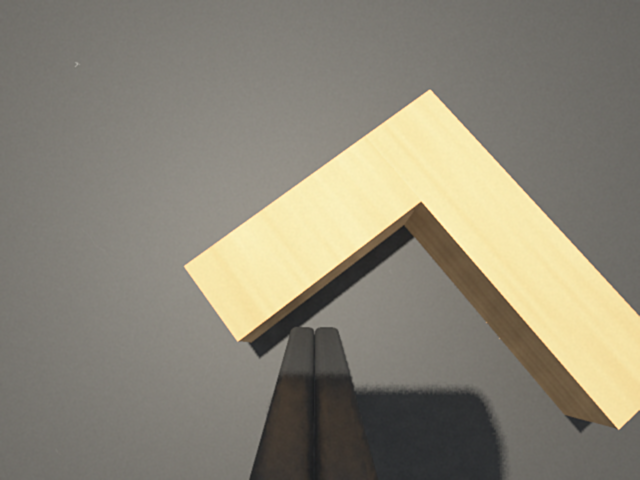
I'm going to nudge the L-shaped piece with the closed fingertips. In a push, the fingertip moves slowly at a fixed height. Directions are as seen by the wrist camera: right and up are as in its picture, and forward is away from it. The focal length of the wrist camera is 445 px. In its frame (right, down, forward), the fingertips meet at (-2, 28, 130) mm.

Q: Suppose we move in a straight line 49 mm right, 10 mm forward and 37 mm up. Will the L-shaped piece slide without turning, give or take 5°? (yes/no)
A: yes

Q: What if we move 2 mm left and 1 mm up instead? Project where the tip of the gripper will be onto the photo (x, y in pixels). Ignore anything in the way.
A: (307, 332)

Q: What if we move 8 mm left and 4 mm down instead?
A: (286, 349)

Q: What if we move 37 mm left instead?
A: (187, 335)

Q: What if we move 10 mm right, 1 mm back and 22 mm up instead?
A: (349, 261)

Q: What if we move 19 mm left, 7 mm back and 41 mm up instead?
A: (245, 192)

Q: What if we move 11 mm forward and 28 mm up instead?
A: (315, 238)
